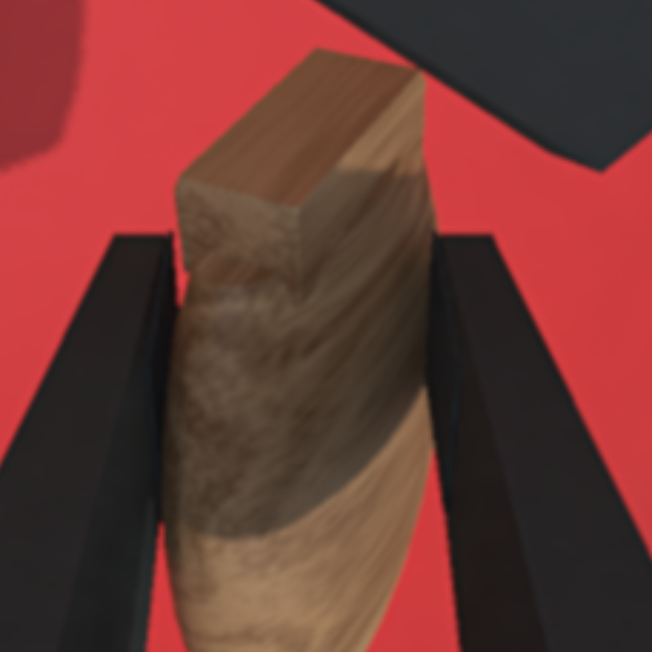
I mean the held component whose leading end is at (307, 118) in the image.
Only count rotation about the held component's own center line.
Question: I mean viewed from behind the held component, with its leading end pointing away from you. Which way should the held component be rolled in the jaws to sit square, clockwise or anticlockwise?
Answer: clockwise
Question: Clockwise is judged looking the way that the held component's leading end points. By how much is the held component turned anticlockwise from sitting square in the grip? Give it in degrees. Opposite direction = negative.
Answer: 28
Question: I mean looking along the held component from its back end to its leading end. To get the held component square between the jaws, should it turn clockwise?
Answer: yes
